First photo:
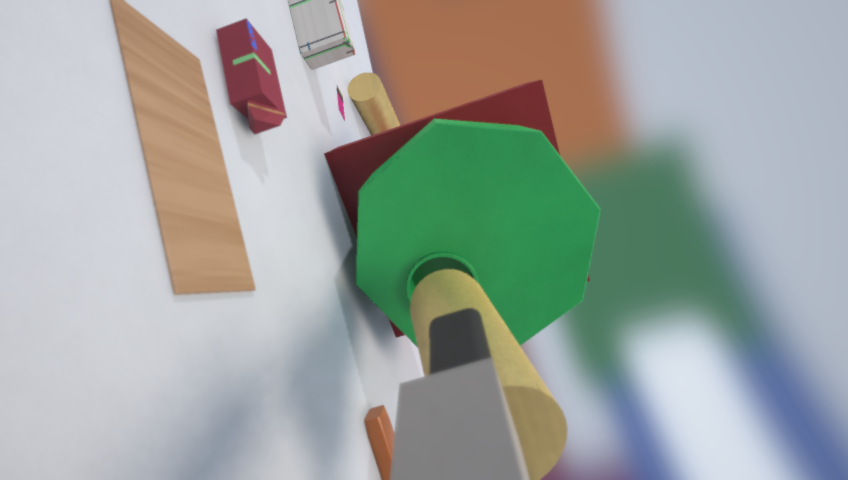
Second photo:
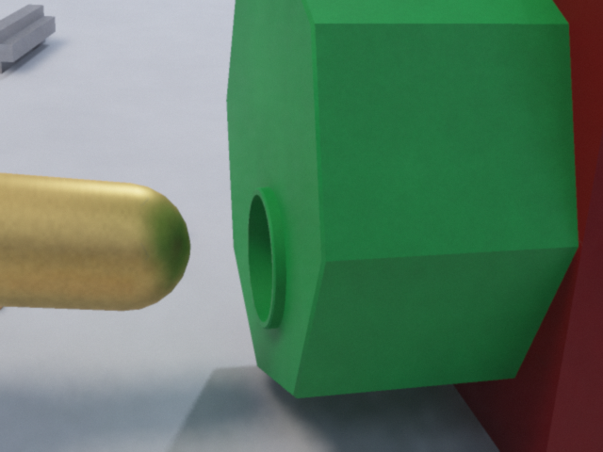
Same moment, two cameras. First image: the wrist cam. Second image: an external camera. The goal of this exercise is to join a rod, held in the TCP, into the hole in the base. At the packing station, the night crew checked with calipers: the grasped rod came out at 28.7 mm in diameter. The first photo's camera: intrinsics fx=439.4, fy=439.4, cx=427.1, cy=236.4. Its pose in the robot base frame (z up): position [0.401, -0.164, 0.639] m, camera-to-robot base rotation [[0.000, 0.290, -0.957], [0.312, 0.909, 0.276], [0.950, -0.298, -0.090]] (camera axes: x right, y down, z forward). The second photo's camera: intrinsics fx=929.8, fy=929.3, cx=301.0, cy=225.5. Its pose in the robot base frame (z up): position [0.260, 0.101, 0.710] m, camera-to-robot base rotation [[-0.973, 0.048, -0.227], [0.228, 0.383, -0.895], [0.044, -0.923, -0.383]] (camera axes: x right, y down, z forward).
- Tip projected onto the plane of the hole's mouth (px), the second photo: (255, 246)

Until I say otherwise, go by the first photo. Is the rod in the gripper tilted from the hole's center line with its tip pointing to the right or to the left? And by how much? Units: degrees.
8° left

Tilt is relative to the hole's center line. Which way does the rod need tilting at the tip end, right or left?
Right
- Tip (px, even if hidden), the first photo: (442, 292)
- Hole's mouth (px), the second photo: (259, 258)
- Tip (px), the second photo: (188, 250)

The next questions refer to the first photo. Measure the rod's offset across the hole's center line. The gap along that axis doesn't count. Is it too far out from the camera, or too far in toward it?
Too far in toward the camera, 4.7 mm.

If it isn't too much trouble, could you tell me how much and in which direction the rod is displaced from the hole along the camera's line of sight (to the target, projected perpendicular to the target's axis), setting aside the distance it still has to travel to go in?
4.7 mm toward the camera
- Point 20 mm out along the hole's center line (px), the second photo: (171, 263)
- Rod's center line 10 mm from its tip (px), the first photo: (446, 303)
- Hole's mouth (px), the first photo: (442, 288)
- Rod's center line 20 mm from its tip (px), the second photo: (99, 245)
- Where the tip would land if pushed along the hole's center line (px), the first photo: (441, 278)
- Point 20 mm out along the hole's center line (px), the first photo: (444, 308)

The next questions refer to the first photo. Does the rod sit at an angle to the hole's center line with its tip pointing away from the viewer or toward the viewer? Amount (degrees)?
0°

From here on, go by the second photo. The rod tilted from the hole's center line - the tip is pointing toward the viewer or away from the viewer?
Away

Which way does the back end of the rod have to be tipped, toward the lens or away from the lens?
Away from the lens
